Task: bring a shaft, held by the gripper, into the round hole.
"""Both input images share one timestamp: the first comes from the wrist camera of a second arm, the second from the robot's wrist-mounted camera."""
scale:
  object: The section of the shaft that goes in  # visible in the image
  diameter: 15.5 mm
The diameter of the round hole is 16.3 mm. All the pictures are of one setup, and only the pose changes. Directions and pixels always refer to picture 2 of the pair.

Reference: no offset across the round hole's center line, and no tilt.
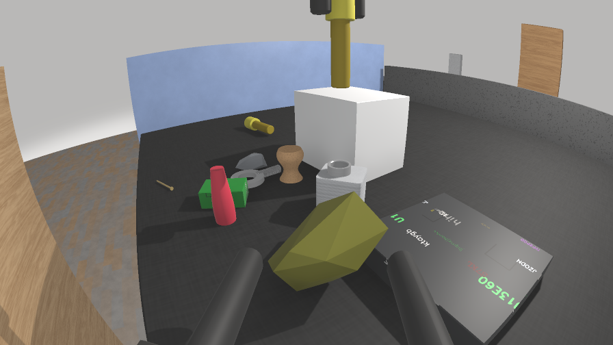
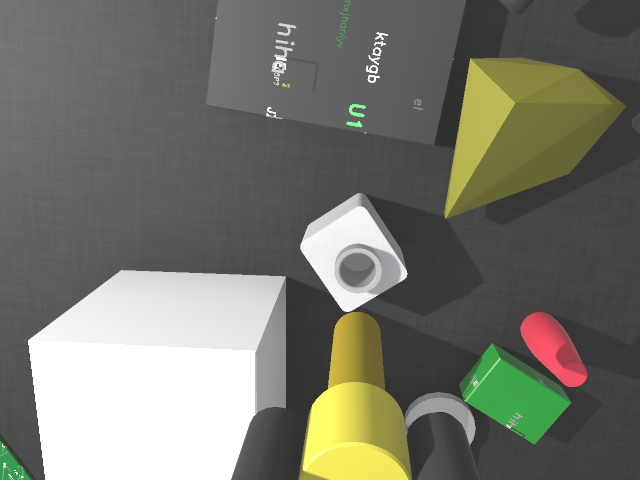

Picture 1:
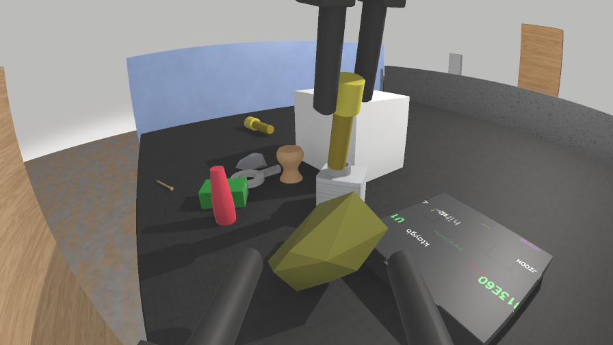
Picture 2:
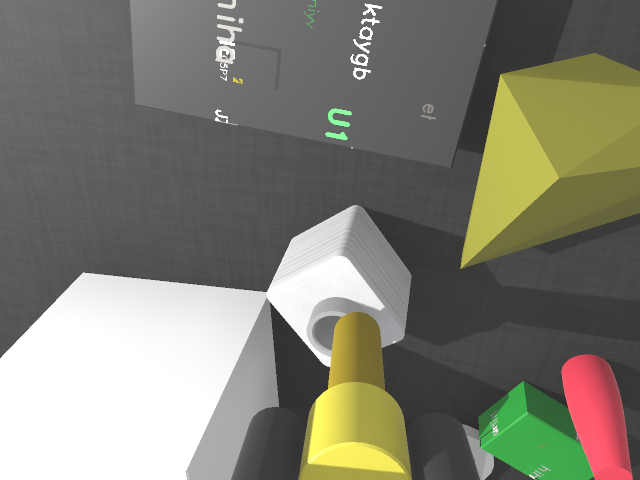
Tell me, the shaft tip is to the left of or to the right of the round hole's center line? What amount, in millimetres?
6.5 mm right

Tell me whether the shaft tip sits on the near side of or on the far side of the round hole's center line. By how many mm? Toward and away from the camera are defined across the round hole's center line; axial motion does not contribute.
5.9 mm to the near side

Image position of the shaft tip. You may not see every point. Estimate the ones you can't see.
(357, 332)

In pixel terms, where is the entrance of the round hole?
(336, 335)

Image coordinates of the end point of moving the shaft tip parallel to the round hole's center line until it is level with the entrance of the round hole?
(358, 327)

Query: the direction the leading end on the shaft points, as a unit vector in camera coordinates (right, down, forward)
[0.07, -0.26, 0.96]

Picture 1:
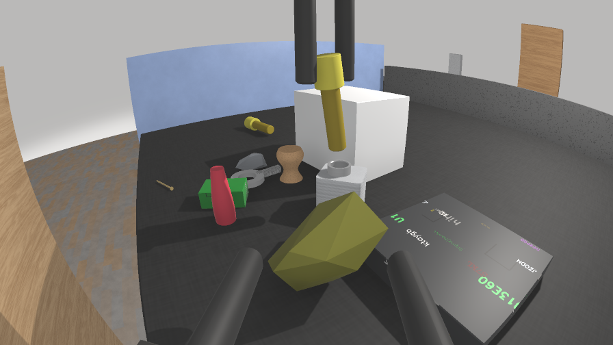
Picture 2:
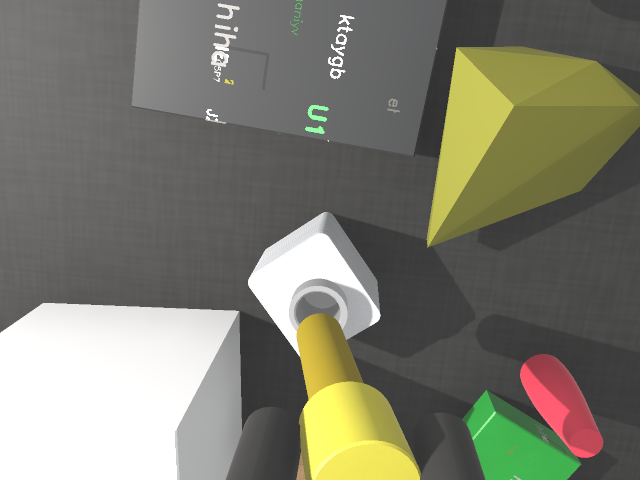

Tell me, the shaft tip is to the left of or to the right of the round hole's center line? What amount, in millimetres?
1.5 mm right

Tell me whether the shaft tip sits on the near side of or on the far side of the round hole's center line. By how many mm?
0.7 mm to the far side

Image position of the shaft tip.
(319, 333)

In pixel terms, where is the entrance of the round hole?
(318, 313)

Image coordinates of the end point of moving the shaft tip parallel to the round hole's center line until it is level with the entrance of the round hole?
(321, 316)

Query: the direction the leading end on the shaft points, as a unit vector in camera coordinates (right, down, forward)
[-0.11, -0.25, 0.96]

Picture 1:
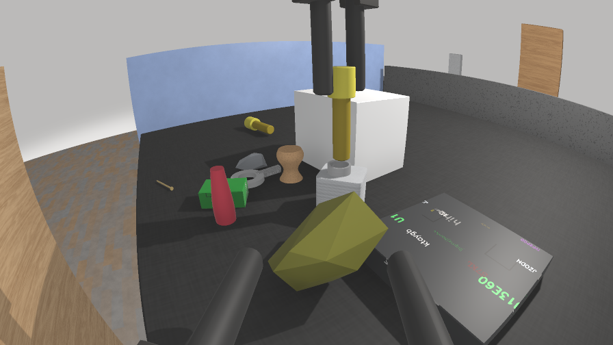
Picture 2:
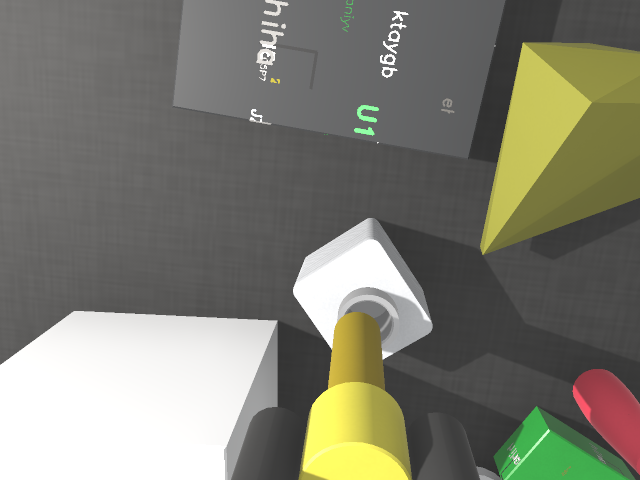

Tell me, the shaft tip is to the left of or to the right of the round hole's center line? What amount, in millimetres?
3.6 mm left

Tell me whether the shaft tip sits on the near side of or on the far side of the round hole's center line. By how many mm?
1.3 mm to the far side

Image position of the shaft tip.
(357, 332)

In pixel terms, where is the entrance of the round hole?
(368, 324)

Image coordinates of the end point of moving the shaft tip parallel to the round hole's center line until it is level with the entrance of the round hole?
(357, 327)

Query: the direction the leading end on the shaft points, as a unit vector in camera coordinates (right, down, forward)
[0.07, -0.26, 0.96]

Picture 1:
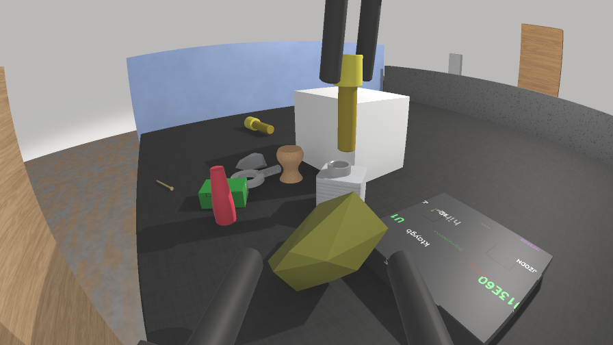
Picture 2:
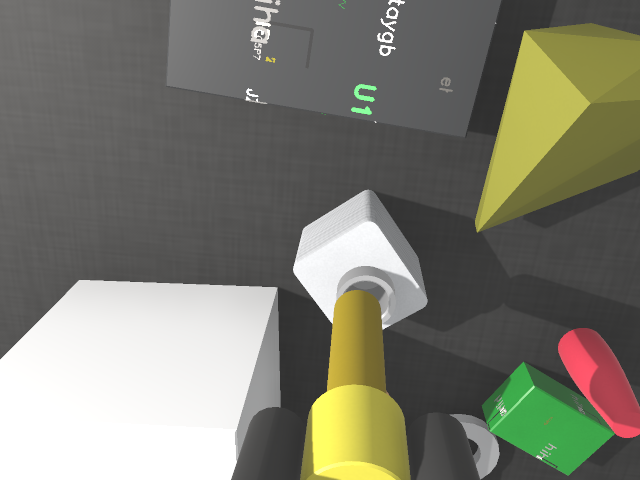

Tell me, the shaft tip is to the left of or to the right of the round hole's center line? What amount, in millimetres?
2.9 mm left

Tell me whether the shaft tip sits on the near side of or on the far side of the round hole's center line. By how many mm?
5.4 mm to the near side

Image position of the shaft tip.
(357, 309)

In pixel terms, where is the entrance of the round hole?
(365, 302)

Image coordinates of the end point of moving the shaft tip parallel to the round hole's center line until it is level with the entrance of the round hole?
(357, 288)

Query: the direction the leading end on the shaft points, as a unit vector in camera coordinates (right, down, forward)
[0.07, -0.39, 0.92]

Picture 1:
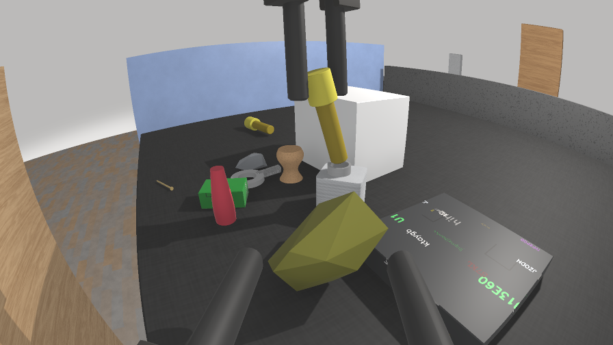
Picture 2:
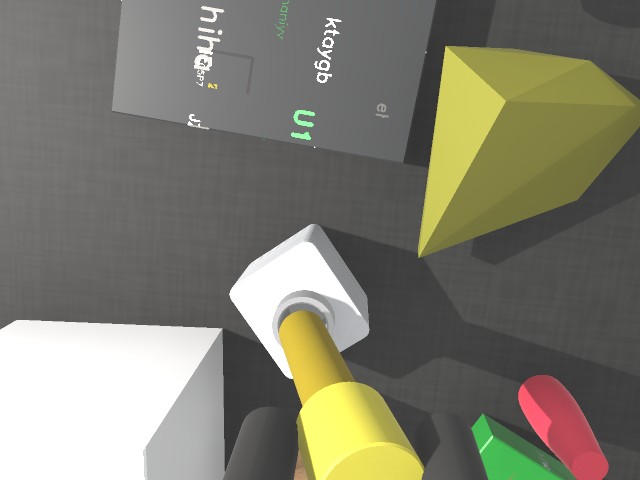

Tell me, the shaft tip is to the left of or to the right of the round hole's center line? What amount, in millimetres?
0.1 mm left

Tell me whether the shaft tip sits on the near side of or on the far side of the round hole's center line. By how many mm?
0.0 mm

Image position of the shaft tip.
(301, 330)

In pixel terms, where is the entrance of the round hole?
(302, 326)

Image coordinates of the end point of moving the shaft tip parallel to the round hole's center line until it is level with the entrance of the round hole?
(302, 326)

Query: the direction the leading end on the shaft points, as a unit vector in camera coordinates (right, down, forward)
[-0.20, -0.27, 0.94]
